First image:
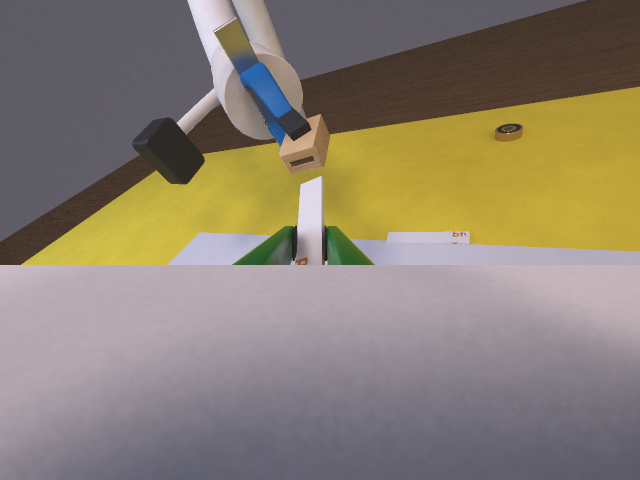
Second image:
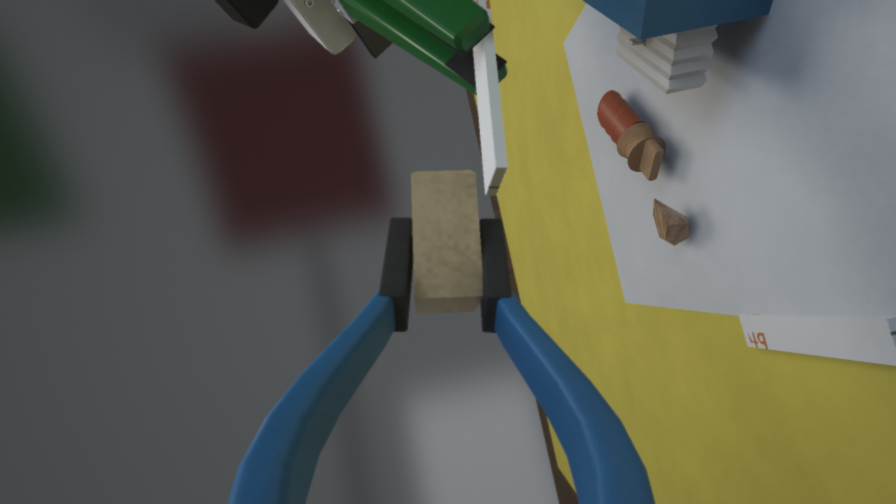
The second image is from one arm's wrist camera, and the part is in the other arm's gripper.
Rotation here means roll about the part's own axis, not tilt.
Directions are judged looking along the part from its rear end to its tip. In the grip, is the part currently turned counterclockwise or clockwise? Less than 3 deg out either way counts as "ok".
counterclockwise

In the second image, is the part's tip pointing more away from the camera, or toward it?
toward

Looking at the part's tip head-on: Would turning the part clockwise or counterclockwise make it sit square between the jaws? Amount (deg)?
counterclockwise, 27 deg

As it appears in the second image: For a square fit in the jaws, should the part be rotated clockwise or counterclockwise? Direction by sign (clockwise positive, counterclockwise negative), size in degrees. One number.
-27
